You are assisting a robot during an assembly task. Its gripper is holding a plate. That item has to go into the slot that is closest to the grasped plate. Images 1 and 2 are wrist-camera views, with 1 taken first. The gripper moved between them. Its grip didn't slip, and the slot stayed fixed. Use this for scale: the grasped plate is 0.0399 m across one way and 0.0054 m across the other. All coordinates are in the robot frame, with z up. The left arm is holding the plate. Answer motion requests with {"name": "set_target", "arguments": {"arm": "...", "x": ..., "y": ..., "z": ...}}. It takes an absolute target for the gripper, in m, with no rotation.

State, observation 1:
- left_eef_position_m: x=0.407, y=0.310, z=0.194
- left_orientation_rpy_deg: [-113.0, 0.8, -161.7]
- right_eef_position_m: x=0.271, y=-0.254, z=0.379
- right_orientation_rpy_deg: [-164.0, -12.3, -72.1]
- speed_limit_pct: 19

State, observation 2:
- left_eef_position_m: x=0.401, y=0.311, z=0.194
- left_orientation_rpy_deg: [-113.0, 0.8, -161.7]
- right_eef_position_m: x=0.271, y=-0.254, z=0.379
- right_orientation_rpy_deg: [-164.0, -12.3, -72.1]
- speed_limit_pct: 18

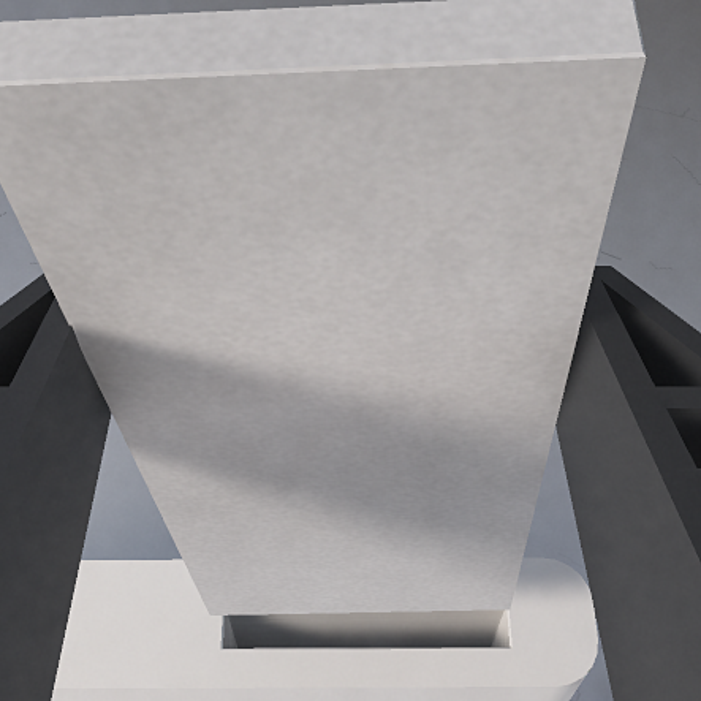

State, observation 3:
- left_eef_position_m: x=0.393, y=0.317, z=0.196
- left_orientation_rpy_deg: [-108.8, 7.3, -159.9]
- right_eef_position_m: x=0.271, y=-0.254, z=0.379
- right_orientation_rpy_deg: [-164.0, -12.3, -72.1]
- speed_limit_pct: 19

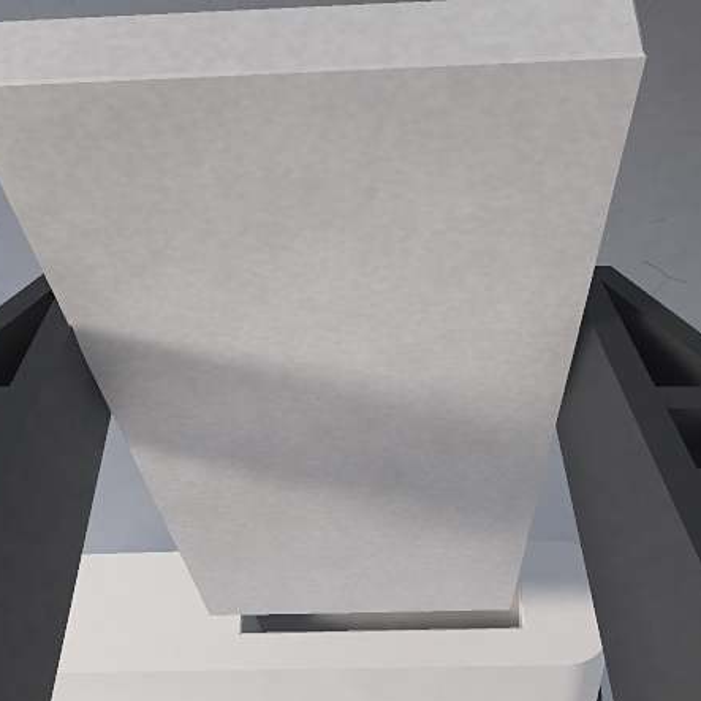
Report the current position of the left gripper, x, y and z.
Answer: x=0.393, y=0.317, z=0.196
